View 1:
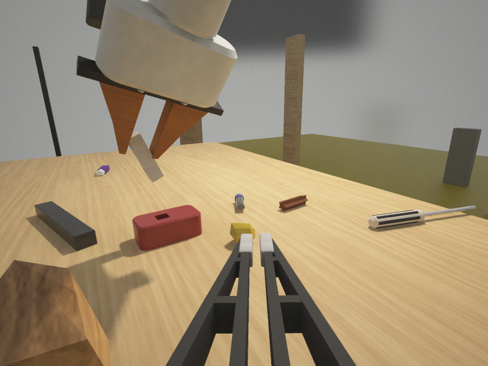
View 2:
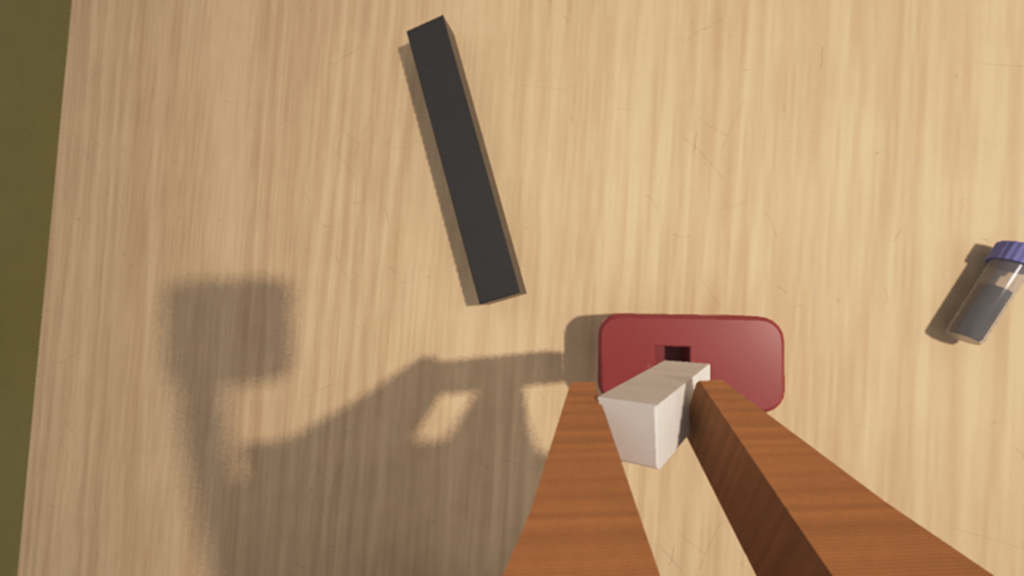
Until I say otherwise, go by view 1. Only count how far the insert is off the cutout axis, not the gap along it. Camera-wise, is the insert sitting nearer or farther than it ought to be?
nearer
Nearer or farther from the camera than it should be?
nearer
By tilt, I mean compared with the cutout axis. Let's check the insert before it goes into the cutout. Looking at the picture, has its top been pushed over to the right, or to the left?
Left
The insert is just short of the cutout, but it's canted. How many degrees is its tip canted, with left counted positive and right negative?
-21°
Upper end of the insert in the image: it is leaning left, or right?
left
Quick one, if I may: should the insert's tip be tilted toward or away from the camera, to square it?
Toward
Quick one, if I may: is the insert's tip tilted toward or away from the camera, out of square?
Away
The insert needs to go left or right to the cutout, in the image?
Right
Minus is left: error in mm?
-1 mm
